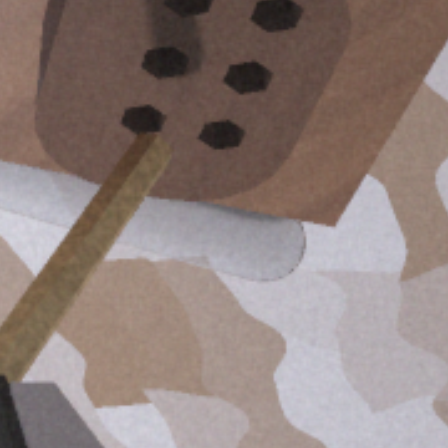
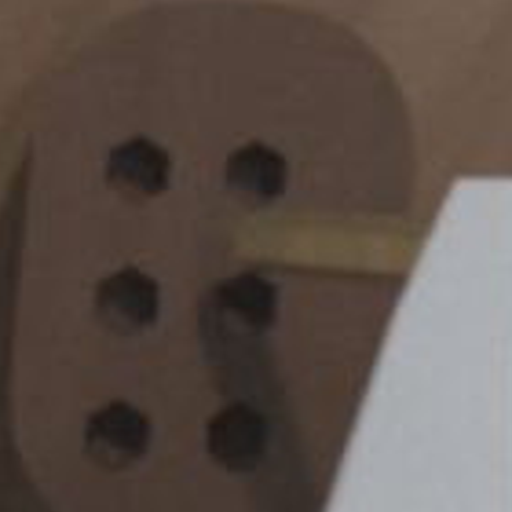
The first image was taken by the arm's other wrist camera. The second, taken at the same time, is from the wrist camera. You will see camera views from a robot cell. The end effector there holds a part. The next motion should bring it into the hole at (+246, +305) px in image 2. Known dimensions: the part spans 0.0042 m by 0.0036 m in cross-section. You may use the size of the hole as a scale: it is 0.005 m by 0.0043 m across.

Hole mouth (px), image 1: [165, 62]
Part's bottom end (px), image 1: [154, 146]
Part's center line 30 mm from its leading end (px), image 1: [3, 363]
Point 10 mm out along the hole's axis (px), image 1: [167, 135]
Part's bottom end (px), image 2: [257, 240]
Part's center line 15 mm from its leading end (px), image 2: [376, 249]
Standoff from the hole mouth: 0.73 cm
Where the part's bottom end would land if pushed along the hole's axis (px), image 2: [250, 234]
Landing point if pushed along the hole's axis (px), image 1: [153, 94]

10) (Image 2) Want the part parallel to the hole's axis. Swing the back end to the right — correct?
No

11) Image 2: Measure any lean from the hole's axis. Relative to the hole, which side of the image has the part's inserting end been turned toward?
Left

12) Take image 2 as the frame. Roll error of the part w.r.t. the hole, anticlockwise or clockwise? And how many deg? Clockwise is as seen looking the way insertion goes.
Anticlockwise, 3 degrees

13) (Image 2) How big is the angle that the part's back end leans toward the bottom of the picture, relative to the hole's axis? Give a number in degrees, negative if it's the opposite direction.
-1

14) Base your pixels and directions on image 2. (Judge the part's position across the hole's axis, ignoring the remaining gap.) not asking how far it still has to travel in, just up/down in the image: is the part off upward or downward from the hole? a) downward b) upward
b

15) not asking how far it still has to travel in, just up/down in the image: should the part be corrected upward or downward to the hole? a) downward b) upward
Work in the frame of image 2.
a

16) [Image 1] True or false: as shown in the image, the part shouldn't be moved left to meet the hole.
True
